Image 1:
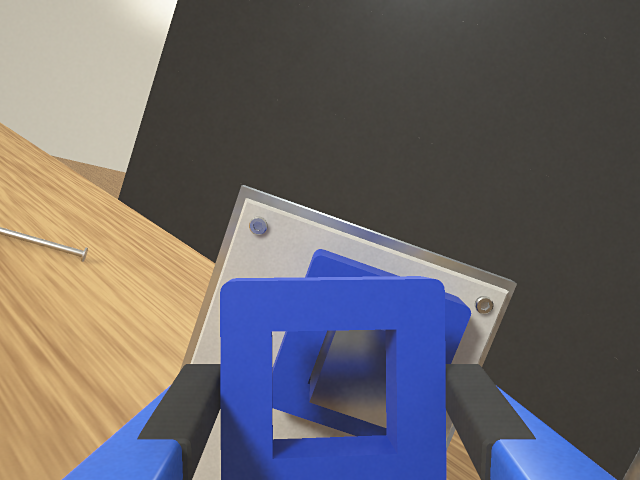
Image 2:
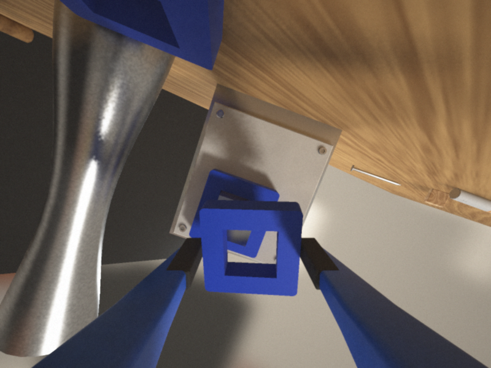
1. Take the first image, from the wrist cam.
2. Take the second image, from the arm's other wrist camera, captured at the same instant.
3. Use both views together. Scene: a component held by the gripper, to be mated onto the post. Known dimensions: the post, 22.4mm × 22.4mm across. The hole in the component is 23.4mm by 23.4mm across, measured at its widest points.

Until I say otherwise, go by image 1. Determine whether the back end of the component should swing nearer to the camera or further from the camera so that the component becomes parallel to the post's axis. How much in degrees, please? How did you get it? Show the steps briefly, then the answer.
If it were straight, the component would be seen about 23° from end-on
It's seen about 15° from end-on
Its back end leans 23 - 15 = 8° nearer to the camera, so its leading end points further from the camera
So: 8° further
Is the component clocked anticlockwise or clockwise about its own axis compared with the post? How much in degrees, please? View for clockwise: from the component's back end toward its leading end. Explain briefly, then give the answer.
Across its leading end, its midline runs from (225, 382) to (430, 377)
Matched to the post, that would run from (231, 347) to (425, 411)
So it's rolled about 20° anticlockwise
So: 20° anticlockwise
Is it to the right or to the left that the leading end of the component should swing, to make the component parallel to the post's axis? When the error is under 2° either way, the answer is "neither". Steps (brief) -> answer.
Leading end at (329, 379)
10 mm back along its center line: (335, 393)
If it were straight, that would be at (330, 401)
The difference has a component of 5.5 px to the right
At about 5.35 px/mm, that's 5.5 / 5.35 = 1.0 mm
Its back end leans asin(1.0 / 10) = 6° that way, so its leading end points to the left
So: right
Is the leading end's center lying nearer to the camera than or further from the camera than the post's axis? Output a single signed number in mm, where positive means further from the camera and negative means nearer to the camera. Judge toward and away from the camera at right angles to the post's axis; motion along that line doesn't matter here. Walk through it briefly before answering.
Image 1: leading end at (329, 379), post at (370, 375)
Image 2: leading end at (251, 241), post at (232, 221)
Let g be the gap along the axis, d the offset away from image 1's camera, and s the offset to the right in image 1
s ≈ -8.9 mm
In image 1 it looks -0.8 mm out along the axis: 0.4 g + 0.91 d + 0.08 s = -0.8
In image 2 it looks 7.9 mm out along the axis: 0.31 g - 0.9 d + 0.3 s = 7.9
Solving: g = 14.9 mm, d = -6.6 mm
So: -6.6
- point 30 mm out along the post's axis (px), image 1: (385, 442)
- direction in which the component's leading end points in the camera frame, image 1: [-0.08, 0.01, 1.00]
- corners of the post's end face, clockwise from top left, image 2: (219, 195), (259, 209), (245, 246), (206, 233)
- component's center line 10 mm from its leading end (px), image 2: (250, 254)
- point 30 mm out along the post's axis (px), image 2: (228, 244)
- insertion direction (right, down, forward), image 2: [0.00, -0.15, 0.99]
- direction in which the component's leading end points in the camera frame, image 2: [0.08, -0.31, 0.95]
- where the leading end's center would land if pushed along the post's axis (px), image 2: (250, 230)
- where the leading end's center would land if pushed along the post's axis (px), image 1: (328, 353)
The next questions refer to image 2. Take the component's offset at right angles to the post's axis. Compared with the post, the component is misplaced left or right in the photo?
Right
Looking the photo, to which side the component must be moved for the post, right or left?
Left
